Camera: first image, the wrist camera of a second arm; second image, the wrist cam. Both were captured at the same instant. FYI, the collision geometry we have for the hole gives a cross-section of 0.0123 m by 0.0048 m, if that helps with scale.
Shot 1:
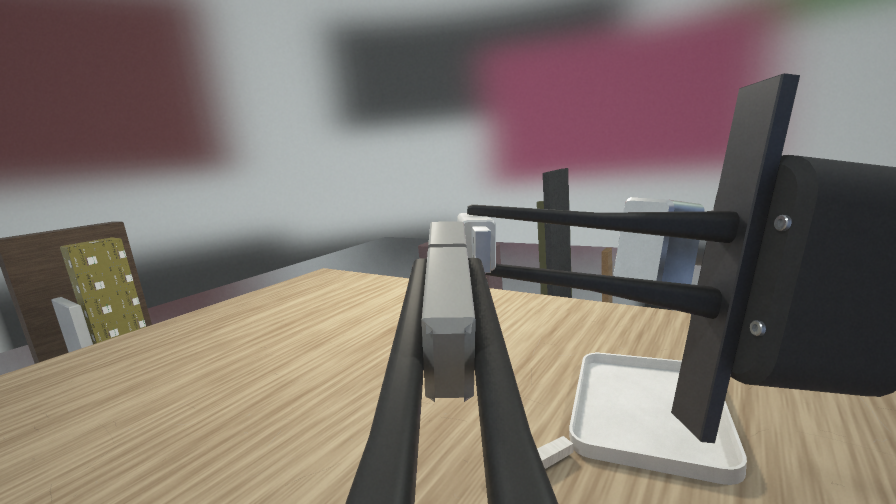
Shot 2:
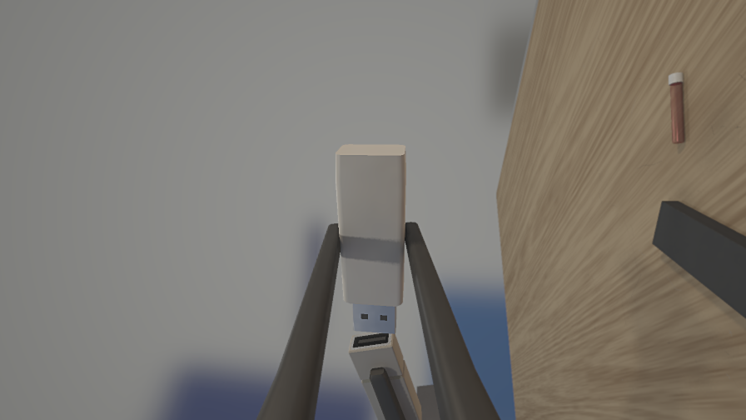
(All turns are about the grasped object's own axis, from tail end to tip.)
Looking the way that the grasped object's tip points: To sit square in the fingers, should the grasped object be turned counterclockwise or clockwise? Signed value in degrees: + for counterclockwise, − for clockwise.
8
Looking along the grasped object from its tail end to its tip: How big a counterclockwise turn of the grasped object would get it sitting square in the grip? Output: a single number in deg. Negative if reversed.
8
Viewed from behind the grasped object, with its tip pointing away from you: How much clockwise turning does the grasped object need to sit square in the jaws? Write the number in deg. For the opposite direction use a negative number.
-8
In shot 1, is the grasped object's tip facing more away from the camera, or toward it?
toward
